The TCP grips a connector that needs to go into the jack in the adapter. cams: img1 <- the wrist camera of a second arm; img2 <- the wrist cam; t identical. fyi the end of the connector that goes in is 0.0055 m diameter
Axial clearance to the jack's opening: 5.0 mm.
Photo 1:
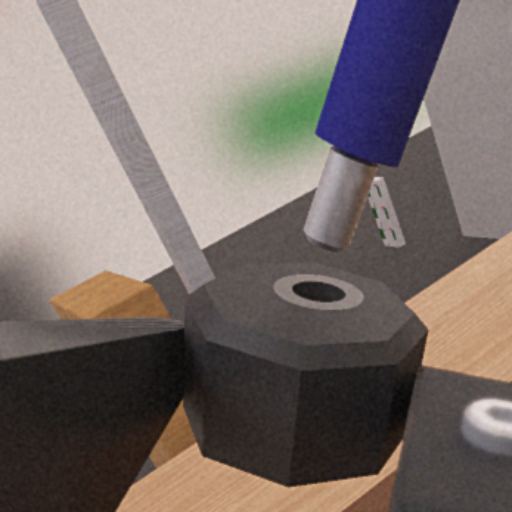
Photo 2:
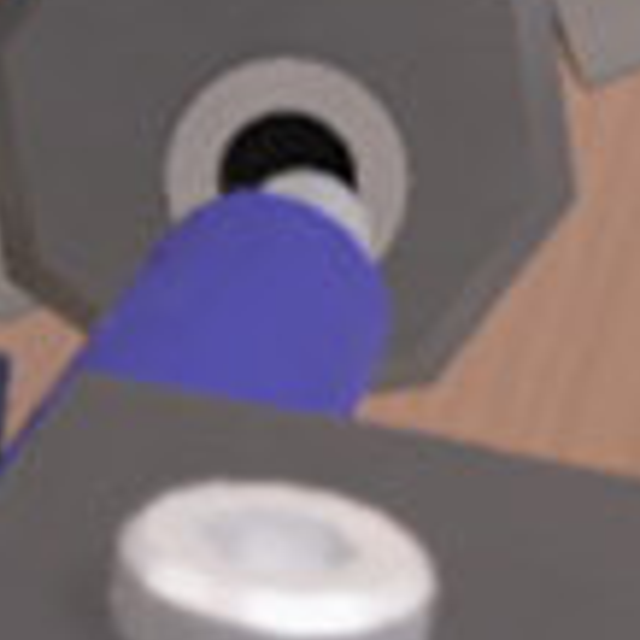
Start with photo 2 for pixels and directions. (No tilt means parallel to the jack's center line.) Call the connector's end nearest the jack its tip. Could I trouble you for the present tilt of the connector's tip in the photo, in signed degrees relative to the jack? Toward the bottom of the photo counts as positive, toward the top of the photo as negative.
-9.0°
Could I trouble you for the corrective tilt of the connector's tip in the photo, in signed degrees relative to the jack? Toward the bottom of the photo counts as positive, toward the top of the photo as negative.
+9.0°
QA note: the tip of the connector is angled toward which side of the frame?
Right
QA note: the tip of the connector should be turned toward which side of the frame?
Left
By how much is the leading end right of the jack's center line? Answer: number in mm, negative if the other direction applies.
1
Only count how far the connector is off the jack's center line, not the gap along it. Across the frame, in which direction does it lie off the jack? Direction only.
right
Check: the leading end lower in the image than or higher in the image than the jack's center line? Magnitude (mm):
2 mm lower
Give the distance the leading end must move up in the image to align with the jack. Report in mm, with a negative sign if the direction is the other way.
2
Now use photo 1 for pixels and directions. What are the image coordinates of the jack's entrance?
(318, 291)
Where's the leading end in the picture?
(324, 244)
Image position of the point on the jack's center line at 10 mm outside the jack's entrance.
(328, 205)
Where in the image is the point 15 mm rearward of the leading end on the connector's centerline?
(369, 112)
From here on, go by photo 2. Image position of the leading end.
(308, 232)
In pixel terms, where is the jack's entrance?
(287, 180)
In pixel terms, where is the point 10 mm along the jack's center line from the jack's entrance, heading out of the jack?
(282, 207)
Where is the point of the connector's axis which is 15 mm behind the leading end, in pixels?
(243, 345)
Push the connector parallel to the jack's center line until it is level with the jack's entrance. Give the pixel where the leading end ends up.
(310, 218)
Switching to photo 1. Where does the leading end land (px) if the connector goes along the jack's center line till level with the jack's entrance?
(319, 285)
